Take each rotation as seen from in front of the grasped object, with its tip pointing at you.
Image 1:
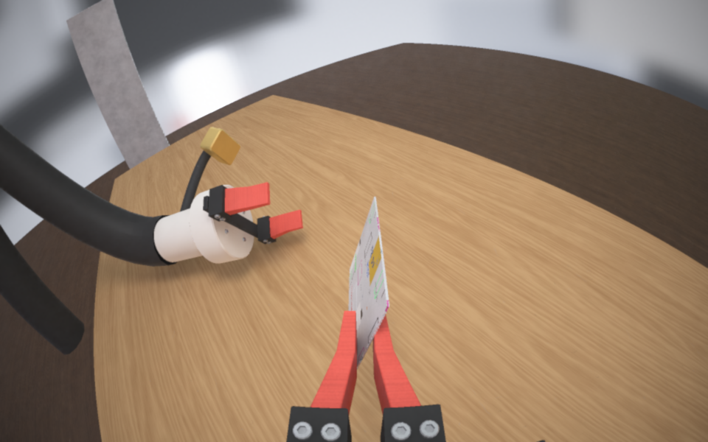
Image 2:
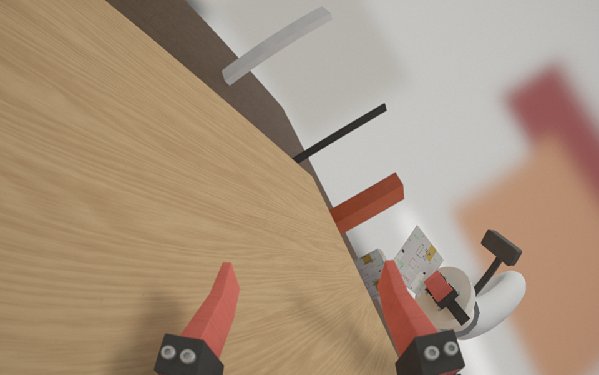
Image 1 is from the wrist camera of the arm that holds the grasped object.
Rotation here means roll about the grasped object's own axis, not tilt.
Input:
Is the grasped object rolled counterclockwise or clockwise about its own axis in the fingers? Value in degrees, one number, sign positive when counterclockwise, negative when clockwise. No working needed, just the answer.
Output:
17
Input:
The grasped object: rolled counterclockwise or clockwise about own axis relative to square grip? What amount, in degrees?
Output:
counterclockwise, 17°
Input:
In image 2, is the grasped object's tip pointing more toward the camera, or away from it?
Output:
toward
